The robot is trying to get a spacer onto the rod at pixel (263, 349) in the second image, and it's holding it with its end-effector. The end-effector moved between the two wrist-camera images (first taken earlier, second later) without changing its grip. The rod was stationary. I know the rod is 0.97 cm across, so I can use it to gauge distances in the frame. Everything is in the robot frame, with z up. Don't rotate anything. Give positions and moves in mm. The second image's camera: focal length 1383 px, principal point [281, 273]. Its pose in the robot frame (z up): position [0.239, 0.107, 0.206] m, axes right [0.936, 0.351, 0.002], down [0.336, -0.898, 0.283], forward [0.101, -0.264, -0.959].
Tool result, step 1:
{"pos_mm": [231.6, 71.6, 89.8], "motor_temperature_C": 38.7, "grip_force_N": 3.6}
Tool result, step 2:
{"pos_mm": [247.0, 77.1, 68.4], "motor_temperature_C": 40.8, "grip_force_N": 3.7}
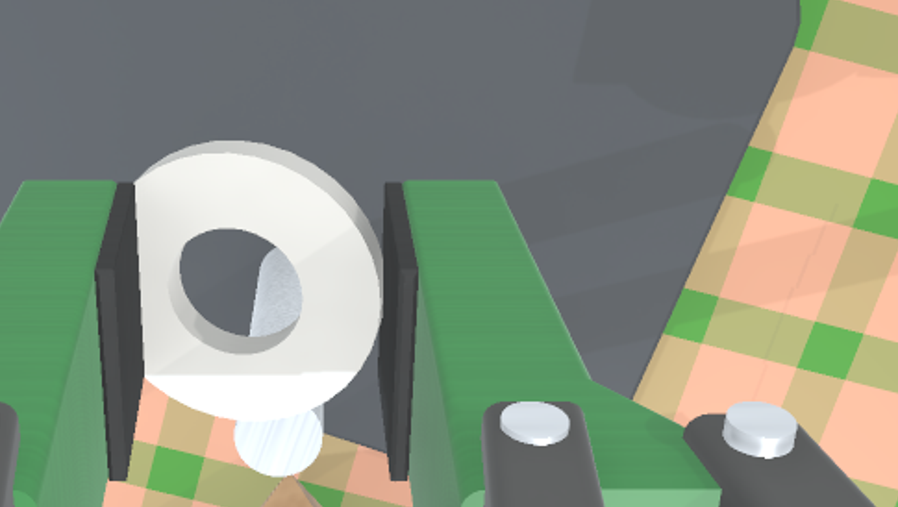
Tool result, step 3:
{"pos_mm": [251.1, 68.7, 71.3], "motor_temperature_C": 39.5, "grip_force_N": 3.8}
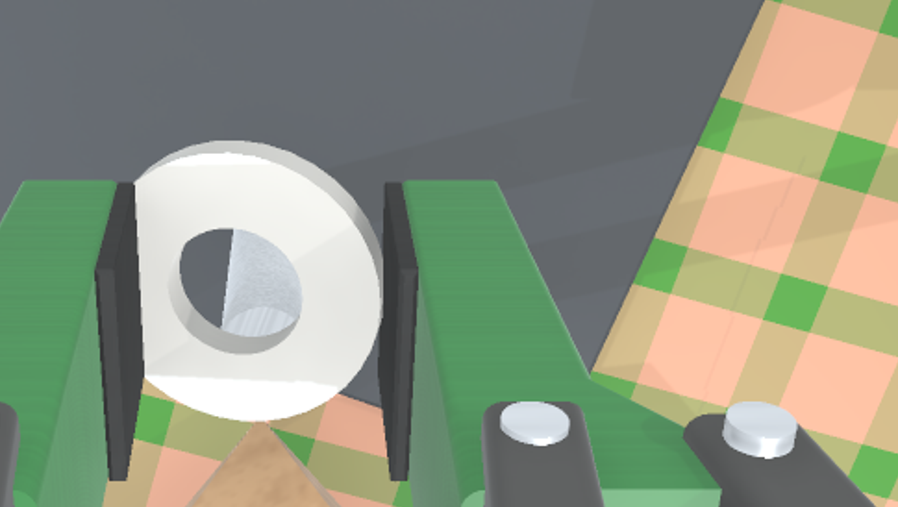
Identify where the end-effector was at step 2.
[247.0, 77.1, 68.4]
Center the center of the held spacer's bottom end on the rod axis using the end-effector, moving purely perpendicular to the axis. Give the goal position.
[256.4, 59.7, 71.3]
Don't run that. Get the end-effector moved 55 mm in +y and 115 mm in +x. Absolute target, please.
[366.1, 123.7, 71.3]
